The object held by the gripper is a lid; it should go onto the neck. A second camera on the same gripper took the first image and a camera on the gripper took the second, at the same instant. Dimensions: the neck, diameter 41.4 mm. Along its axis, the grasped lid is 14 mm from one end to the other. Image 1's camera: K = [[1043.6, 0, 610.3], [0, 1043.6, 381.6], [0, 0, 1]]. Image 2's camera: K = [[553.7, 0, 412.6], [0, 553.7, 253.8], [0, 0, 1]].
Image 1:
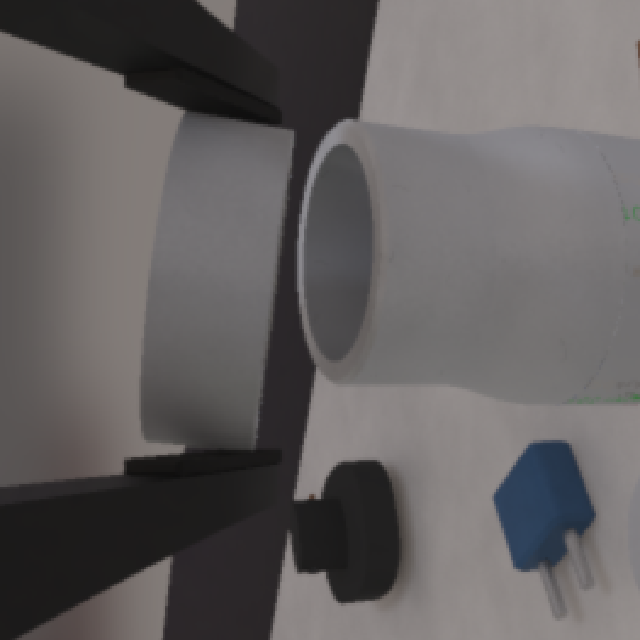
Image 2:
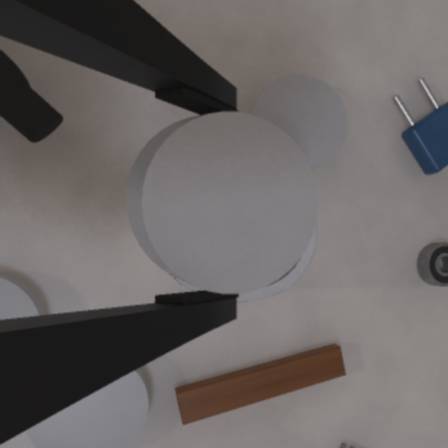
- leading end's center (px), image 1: [274, 292]
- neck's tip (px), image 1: [335, 253]
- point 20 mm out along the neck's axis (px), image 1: [200, 244]
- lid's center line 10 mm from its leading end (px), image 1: [199, 281]
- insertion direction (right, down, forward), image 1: [0.84, 0.00, 0.55]
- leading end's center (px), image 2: [217, 201]
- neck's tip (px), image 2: [250, 231]
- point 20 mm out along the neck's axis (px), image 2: [263, 229]
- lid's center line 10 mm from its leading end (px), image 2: [233, 203]
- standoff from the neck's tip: 12.2 mm
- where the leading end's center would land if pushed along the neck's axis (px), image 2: [212, 205]
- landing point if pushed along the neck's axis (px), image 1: [358, 296]
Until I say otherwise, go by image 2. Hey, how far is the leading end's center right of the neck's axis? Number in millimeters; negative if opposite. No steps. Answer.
-10.7
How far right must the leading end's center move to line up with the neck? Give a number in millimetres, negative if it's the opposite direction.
10.7
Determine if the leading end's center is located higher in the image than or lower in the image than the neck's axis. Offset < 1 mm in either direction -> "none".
higher
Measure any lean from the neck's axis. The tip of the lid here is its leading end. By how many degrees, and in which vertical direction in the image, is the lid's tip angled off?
7° up
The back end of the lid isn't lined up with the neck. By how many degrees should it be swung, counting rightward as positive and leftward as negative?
-15°
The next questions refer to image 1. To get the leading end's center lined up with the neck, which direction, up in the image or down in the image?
up
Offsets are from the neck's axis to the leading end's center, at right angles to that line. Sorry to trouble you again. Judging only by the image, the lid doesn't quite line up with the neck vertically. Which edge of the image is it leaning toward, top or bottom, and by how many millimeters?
Bottom, 6.3 mm
